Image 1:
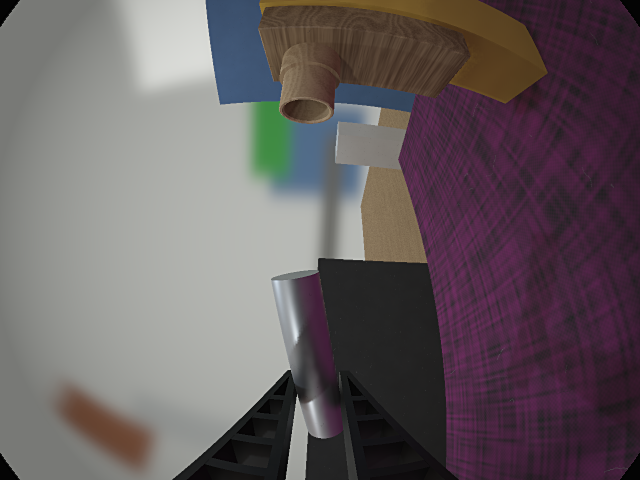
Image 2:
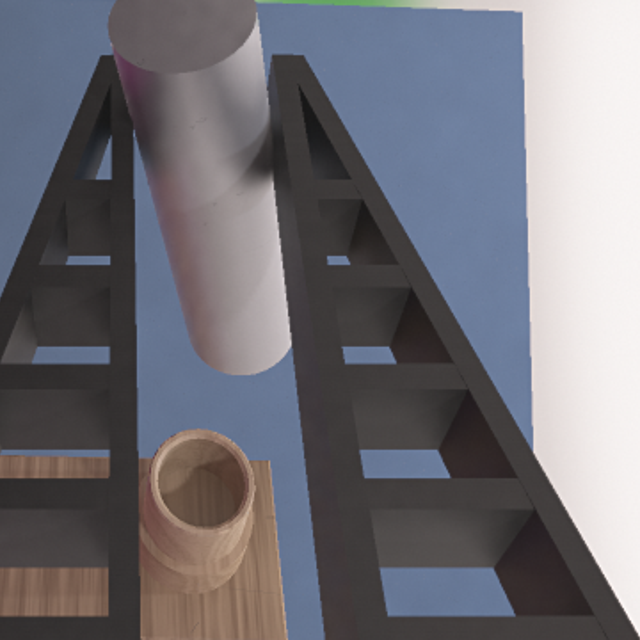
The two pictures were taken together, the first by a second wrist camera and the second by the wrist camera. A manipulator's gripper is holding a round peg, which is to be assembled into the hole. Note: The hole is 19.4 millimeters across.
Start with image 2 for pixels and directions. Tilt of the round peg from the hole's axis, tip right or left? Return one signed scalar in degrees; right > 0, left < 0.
12
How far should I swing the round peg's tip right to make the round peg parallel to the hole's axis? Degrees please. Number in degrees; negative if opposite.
-12
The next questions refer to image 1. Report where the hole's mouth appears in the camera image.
(306,112)
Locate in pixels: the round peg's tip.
(294,275)
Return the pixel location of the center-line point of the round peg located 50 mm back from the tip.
(316,382)
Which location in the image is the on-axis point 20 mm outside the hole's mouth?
(302,154)
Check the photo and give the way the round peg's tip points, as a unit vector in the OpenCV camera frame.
[-0.16, -0.99, -0.01]
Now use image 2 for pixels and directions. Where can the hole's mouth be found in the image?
(201,480)
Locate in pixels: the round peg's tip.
(241,324)
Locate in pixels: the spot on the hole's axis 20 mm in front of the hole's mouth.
(211,441)
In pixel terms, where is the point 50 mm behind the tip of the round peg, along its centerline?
(207,152)
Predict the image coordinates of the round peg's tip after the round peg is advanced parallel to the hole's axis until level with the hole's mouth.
(201,480)
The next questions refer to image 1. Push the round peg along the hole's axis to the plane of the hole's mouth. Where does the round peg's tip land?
(306,112)
